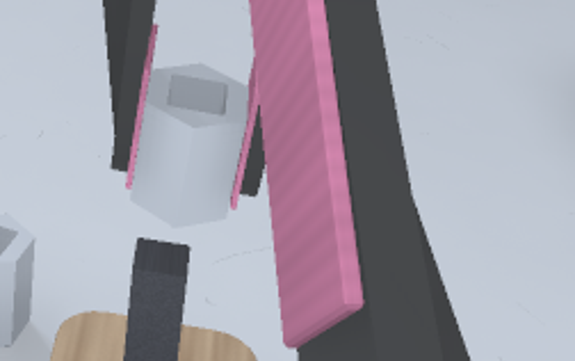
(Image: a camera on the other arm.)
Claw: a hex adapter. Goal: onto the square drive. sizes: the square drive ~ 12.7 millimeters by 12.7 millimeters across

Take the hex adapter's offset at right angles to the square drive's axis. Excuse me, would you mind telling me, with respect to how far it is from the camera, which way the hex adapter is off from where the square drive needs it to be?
Too far from the camera

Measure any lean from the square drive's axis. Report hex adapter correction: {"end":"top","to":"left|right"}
{"end":"top","to":"left"}

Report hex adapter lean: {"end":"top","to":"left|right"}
{"end":"top","to":"right"}

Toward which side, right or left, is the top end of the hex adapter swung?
right

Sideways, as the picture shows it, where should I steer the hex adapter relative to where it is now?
Further left

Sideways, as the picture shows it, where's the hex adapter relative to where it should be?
Too far right

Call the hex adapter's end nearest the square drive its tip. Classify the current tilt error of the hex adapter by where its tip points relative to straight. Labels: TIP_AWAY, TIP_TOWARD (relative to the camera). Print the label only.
TIP_AWAY
